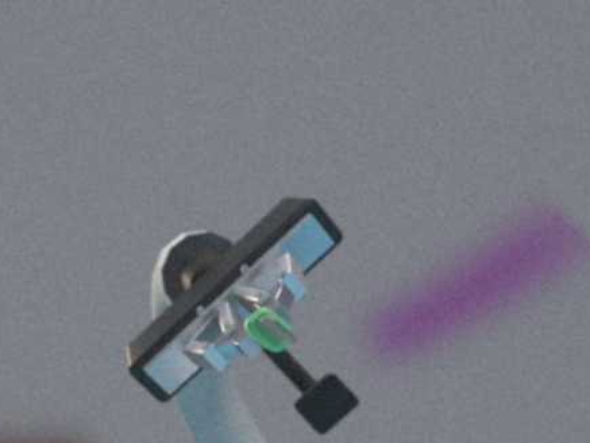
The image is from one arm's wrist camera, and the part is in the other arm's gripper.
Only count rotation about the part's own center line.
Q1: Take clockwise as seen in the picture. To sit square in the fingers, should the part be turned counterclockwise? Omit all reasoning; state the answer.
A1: no

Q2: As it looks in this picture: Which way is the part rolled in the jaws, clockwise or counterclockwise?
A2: counterclockwise

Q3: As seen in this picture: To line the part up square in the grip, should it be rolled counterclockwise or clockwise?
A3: clockwise

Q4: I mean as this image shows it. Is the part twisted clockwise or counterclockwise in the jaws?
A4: counterclockwise
